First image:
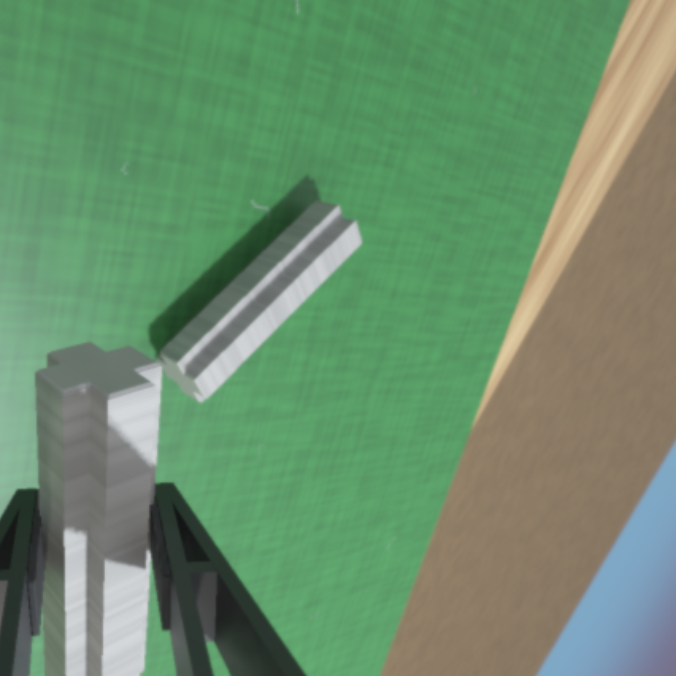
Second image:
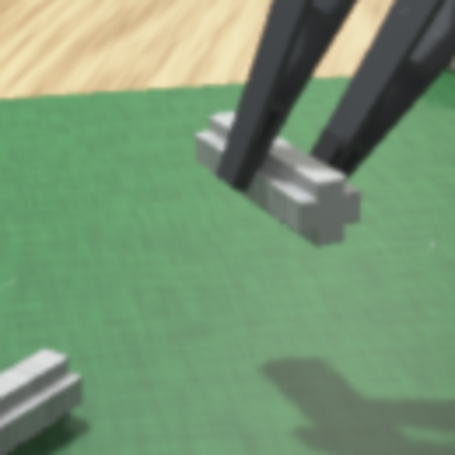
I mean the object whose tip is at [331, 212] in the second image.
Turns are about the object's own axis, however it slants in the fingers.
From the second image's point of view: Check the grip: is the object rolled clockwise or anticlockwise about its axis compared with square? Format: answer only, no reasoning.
anticlockwise
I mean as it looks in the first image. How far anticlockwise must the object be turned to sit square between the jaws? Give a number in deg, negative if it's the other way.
-31.2
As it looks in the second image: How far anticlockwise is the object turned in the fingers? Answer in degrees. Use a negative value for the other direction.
+31.2
